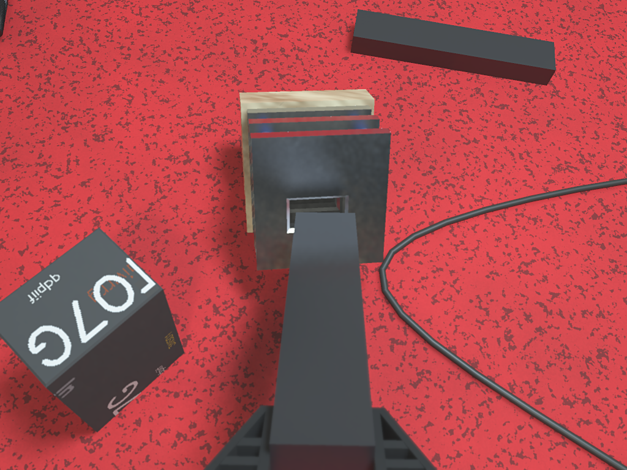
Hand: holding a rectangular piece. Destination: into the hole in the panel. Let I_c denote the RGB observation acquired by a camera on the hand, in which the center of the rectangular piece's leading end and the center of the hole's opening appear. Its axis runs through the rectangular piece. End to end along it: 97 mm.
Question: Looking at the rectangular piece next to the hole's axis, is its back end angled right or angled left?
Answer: left
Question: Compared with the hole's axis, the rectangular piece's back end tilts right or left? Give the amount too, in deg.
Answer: left, 9°
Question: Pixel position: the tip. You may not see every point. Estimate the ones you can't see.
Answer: [325, 227]
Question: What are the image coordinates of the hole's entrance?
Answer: [317, 214]
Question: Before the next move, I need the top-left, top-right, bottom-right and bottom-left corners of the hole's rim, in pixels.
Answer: [289, 201], [345, 198], [344, 226], [290, 230]
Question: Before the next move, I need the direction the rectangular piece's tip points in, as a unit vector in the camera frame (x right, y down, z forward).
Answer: [0.02, -0.46, 0.89]
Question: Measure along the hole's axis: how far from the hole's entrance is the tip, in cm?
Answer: 1.2 cm
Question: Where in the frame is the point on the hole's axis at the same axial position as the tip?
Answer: [322, 229]
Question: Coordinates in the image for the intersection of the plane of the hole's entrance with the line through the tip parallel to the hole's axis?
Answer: [320, 212]
